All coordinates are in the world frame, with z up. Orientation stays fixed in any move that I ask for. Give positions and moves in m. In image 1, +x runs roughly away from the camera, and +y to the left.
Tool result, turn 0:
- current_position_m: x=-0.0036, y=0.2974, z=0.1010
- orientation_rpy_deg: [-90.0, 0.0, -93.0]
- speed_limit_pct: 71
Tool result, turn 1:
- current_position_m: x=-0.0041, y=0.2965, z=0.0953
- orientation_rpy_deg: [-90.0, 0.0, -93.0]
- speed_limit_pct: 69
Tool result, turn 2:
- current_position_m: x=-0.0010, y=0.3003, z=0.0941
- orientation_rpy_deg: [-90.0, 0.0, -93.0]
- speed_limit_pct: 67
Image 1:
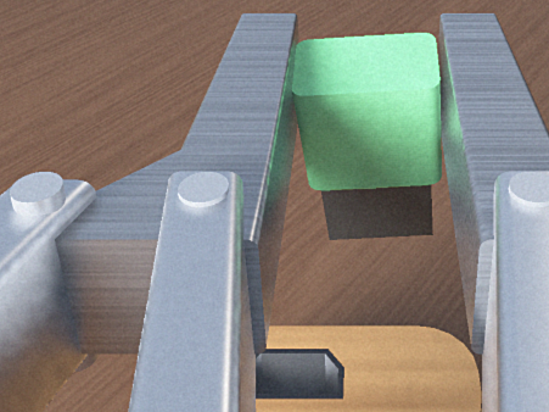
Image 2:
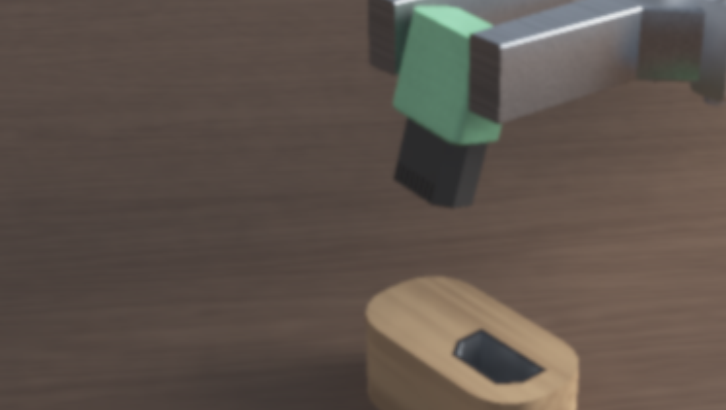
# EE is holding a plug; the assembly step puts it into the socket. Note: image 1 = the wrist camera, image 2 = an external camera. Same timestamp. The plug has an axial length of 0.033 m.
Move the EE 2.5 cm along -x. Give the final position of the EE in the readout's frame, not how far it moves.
x=-0.0260, y=0.3003, z=0.0941
